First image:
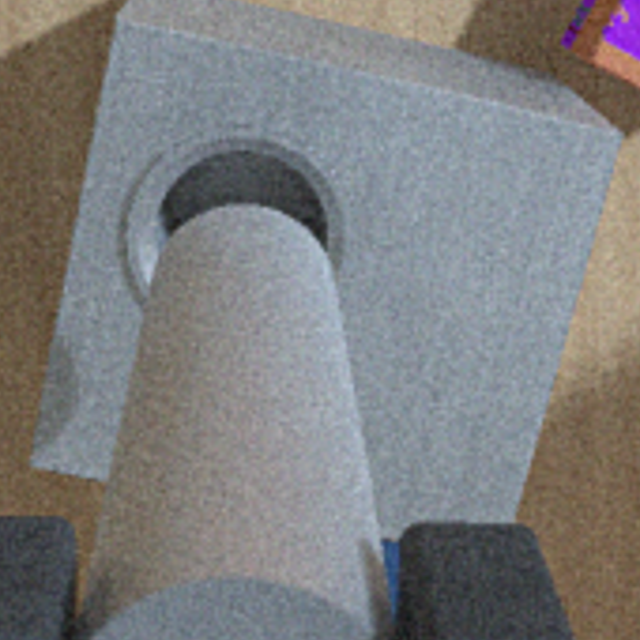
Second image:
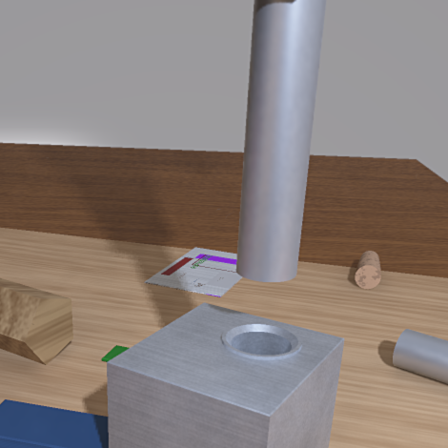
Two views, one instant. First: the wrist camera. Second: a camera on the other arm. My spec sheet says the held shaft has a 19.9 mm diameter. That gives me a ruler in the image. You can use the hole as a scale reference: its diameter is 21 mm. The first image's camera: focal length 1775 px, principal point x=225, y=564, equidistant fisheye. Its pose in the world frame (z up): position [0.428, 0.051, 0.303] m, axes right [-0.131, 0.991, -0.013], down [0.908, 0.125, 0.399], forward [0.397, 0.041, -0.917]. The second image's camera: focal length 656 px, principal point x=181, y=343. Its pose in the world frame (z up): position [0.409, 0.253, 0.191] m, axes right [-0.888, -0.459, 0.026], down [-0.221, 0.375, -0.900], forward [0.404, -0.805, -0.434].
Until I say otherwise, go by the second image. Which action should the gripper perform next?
It's lined up and straight, so slide it straight in.
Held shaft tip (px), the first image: x=242, y=295
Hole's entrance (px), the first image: x=241, y=239
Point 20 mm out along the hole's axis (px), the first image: x=240, y=280
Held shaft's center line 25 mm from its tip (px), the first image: x=241, y=363
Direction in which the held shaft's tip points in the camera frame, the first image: [0.01, -0.40, 0.92]
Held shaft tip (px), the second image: x=266, y=271
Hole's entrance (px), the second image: x=261, y=338
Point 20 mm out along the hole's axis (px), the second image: x=266, y=284
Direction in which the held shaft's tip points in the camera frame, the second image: [-0.03, 0.90, 0.43]
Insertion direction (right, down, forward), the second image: [-0.03, 0.90, 0.43]
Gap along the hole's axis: 24.5 mm
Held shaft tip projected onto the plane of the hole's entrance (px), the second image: x=260, y=339
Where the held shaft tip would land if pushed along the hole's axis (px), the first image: x=243, y=243
